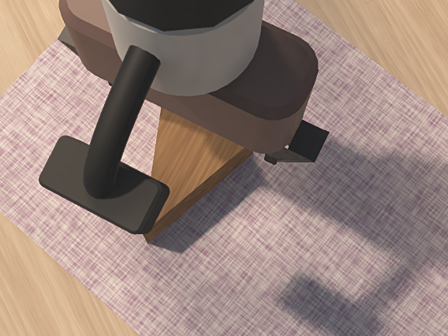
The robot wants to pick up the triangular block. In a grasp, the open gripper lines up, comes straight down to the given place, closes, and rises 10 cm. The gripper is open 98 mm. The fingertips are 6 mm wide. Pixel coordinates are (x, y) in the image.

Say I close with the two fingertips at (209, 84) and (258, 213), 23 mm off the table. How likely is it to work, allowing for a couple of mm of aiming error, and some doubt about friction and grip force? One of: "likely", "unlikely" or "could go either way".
could go either way
